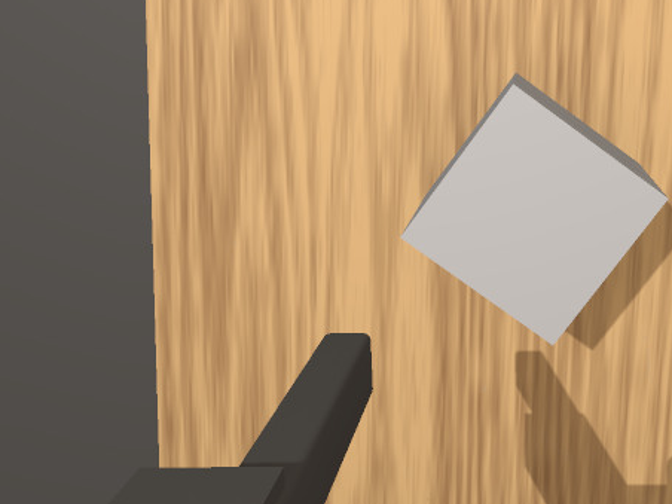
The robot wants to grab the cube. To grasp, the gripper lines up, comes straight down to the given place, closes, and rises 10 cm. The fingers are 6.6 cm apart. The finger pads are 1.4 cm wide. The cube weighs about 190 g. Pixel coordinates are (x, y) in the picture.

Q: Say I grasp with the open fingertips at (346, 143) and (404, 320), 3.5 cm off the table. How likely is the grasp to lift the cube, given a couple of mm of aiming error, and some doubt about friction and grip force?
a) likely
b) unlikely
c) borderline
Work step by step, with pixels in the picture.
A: Way in: clear.
Between the pads: nothing. They close 0.7 cm to the side of it.
Answer: b
